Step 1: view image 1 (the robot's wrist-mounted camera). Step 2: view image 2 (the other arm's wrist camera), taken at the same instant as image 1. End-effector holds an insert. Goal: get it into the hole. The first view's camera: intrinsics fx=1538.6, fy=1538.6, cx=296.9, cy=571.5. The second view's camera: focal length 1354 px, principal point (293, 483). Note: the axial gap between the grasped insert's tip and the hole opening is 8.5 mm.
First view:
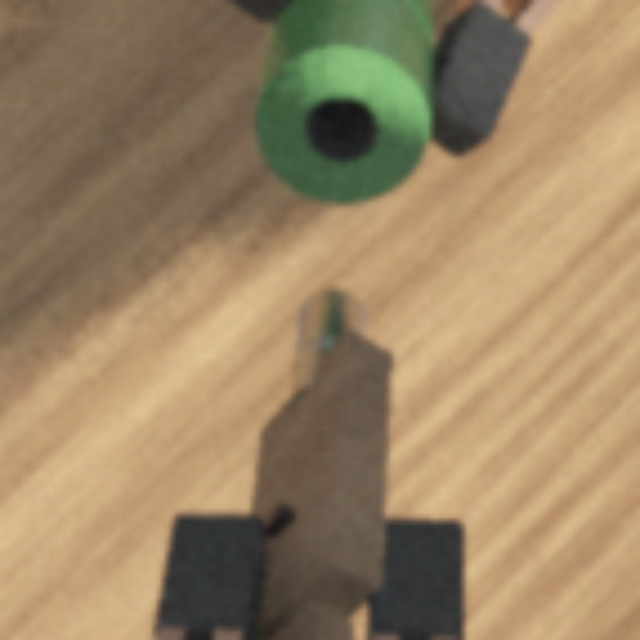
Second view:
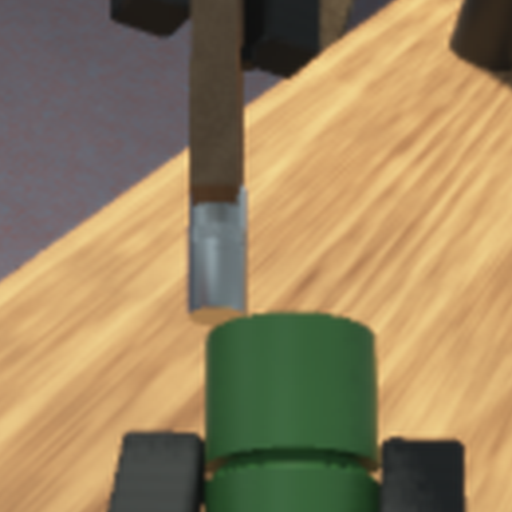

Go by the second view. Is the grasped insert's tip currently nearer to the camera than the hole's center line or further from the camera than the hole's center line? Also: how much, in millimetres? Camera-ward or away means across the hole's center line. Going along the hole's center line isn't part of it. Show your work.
The second view: leading end at (217, 317), hole at (291, 341)
The first view: leading end at (332, 313), hole at (342, 129)
Let g be the gap along the axis, d the offset away from the second view's camera, and s the offset to the right in the second view
s ≈ -8.6 mm
In the second view it looks 2.9 mm out along the axis: 0.95 g - 0.33 d - 0.01 s = 2.9
In the first view it looks 19.7 mm out along the axis: 0.52 g + 0.77 d - 0.36 s = 19.7
Solving: g = 8.5 mm, d = 15.8 mm
=> 15.8 mm further
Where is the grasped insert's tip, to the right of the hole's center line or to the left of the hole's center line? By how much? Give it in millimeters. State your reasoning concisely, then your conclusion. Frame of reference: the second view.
Leading end at (217, 317), hole at (291, 341)
Gap along the axis ≈ 8.5 mm
Pushed straight in, it lands at (216, 383)
Its miss has a component of 74.1 px to the left
Scale that way ≈ 8.65 px/mm
Offset = 74.1 / 8.65 = 8.6 mm
=> 8.6 mm left
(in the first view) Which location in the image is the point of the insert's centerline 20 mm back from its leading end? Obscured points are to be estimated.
(321, 434)
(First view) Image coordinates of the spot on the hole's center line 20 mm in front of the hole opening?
(331, 239)
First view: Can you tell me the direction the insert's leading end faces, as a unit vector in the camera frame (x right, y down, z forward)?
[0.07, -0.73, 0.68]
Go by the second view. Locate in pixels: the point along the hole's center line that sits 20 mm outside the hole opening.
(290, 172)
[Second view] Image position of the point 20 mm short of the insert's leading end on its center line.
(218, 165)
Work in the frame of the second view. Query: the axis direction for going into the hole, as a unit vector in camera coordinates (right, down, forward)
[0.01, 0.97, -0.23]
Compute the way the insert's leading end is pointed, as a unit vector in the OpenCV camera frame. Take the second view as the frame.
[0.01, 0.97, -0.23]
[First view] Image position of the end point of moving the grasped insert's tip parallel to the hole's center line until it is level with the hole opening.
(336, 268)
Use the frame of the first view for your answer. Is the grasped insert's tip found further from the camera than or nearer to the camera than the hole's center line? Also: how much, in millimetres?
17.9 mm further
